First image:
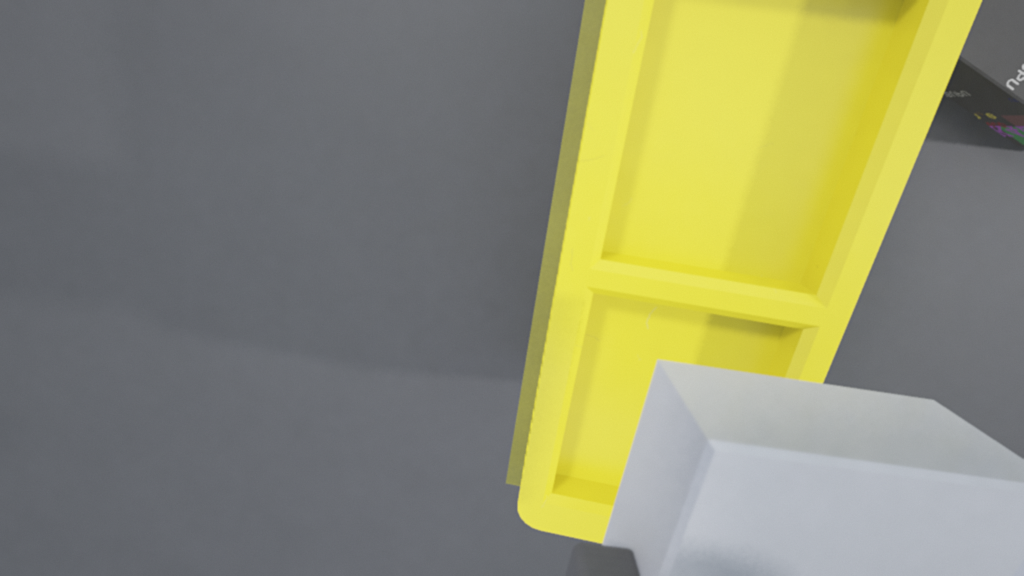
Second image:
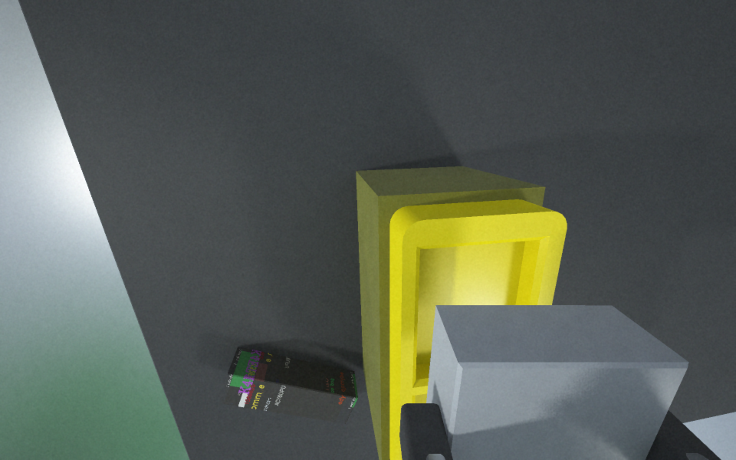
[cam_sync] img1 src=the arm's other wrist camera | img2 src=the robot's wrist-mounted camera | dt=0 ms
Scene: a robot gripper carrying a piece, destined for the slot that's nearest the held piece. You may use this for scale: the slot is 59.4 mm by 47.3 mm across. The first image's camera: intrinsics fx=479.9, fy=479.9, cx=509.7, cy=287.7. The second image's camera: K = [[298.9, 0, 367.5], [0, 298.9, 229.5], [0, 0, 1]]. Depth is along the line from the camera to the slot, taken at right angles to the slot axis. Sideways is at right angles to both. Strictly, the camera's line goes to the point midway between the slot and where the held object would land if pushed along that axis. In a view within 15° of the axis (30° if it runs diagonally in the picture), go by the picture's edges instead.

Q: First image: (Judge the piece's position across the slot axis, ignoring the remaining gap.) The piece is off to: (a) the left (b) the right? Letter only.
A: b

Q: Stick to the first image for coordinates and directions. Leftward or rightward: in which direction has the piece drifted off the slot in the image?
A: Rightward

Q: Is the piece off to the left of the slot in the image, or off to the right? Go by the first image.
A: It's off to the right.

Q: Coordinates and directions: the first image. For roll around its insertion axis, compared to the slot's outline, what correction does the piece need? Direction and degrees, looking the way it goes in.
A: Counterclockwise 2°

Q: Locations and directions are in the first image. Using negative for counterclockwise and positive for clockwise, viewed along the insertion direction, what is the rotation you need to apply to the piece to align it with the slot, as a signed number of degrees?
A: -2°

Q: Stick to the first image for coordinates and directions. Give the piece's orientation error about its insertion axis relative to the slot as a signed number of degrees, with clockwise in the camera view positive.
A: 2°

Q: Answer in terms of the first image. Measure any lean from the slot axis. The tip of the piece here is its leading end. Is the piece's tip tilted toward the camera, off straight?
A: Yes.

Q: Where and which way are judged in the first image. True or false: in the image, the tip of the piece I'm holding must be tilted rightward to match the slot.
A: True

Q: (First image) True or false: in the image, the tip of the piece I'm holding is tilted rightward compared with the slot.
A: False
